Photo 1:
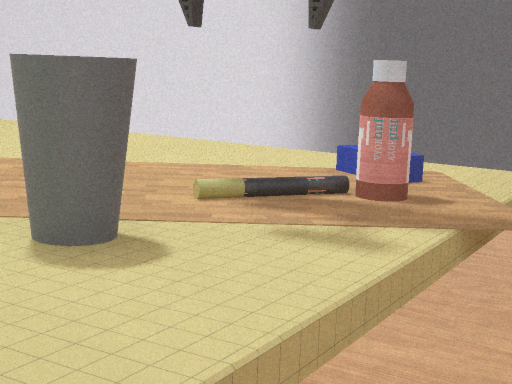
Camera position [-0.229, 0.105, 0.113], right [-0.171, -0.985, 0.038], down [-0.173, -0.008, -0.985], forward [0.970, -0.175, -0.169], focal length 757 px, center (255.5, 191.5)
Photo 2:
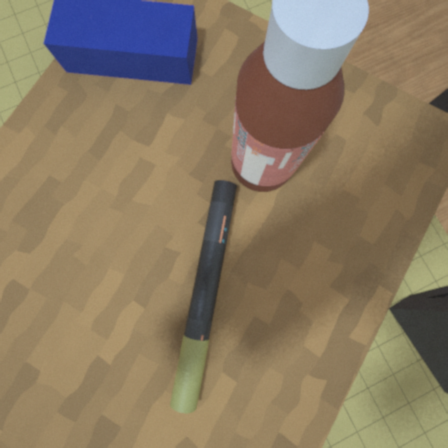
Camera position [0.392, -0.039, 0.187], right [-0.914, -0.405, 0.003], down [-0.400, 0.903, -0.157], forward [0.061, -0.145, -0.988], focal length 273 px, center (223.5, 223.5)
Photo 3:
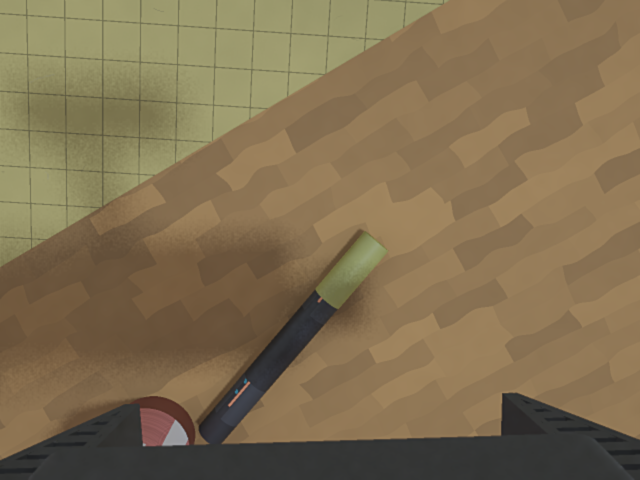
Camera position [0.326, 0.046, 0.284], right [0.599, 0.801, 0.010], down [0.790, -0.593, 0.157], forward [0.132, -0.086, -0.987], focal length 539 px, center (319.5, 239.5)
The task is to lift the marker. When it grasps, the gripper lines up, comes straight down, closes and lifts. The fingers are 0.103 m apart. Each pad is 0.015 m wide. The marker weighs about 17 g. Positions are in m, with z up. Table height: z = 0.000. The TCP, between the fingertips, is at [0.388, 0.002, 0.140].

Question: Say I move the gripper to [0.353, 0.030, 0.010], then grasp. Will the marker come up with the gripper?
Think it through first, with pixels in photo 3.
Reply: Open fingertips: [220, 219] and [421, 213]
Their height above the table: 0.010 m
Way in: clear.
Between the pads: nothing. They close 0.002 m to the side of it.
Answer: No.
